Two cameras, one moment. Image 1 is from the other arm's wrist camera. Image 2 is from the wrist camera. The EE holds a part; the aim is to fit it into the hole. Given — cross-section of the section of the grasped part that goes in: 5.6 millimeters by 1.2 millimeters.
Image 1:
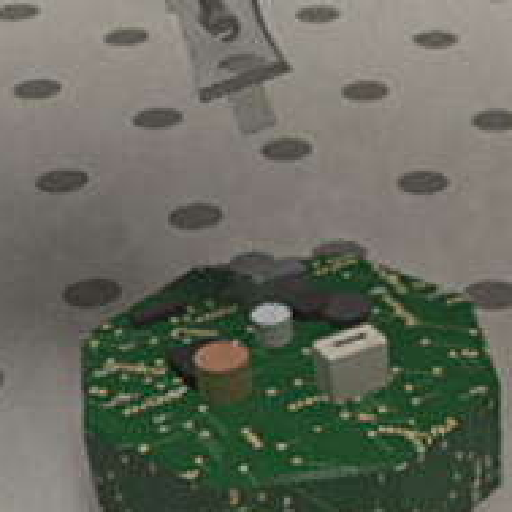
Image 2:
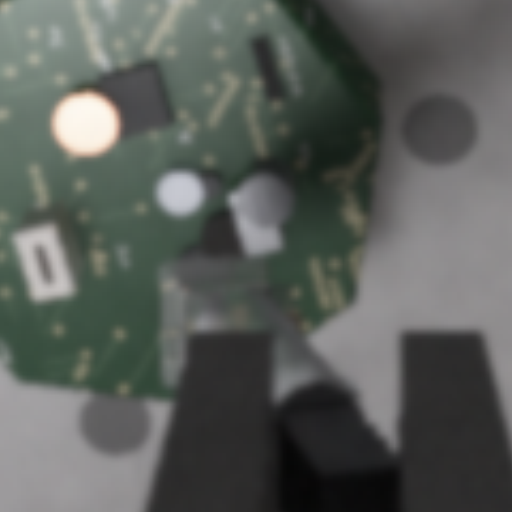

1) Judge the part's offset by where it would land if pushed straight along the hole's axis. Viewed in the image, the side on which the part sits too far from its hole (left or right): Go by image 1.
Left
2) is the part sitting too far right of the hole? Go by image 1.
no
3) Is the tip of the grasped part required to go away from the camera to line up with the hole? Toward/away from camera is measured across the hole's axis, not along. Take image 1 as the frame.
no
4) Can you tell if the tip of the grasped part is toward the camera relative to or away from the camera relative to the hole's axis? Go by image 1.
away
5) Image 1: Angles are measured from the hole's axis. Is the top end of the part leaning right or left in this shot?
Left.
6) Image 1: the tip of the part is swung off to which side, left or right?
right
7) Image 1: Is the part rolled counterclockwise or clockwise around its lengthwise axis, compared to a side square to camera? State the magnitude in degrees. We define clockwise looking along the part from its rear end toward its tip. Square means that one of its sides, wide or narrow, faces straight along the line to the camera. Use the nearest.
Hard to tell from this view: probably between 21° clockwise and 11° counterclockwise. A closer look or another angle would help.
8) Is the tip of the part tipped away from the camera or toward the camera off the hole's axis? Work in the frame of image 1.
toward
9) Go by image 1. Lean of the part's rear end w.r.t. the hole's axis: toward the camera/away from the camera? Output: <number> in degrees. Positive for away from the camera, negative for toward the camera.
12
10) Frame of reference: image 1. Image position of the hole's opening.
[349, 340]
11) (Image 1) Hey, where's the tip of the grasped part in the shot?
[259, 129]
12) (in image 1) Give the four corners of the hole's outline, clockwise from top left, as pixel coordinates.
[330, 343], [364, 332], [369, 336], [335, 348]
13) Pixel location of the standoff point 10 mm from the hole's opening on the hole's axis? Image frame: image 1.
[344, 279]
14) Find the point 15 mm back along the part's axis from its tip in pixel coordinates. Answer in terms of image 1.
[221, 25]
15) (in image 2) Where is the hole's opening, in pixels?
[44, 264]
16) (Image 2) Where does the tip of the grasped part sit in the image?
[204, 304]
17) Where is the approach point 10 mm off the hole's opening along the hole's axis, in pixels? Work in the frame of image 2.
[29, 298]
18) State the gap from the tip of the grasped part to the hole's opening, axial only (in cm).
2.35 cm
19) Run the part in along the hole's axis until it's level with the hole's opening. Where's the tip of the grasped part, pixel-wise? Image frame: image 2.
[219, 223]
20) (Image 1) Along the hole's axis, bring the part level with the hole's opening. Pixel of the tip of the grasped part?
[275, 272]
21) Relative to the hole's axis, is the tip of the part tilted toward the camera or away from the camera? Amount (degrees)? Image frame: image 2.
away, 16°
